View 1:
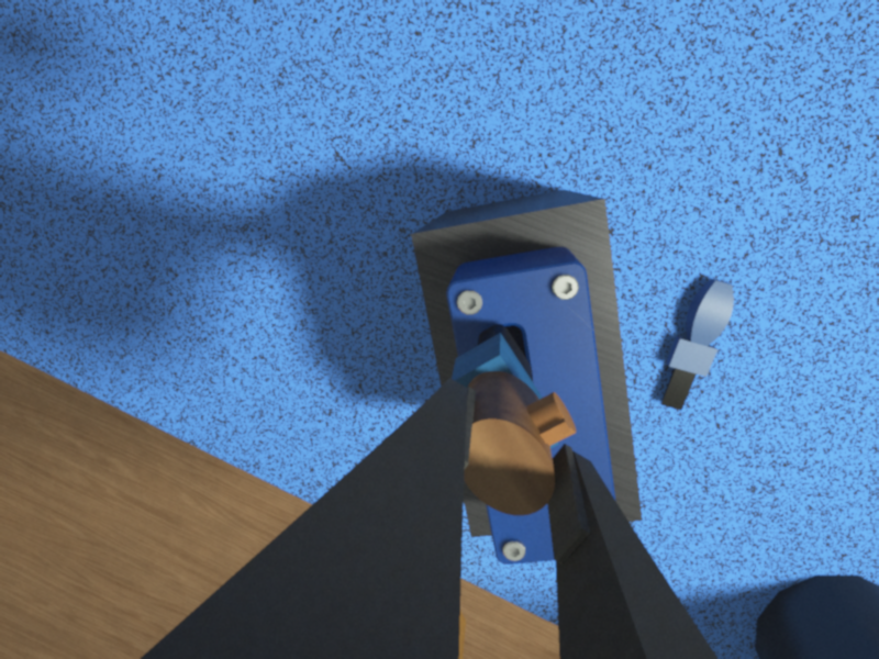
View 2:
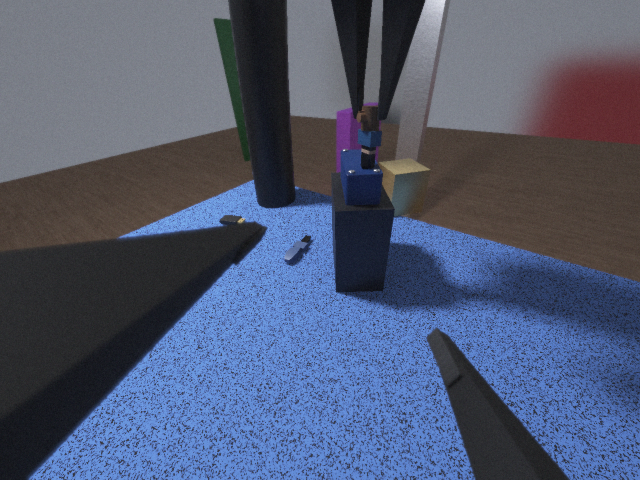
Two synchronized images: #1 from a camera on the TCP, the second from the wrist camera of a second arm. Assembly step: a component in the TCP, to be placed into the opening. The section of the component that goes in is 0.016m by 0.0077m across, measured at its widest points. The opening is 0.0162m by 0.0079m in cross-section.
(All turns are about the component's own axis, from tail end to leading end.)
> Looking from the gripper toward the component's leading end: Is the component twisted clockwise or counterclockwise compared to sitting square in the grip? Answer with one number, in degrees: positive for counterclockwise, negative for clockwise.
-26
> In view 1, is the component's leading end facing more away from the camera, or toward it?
Away
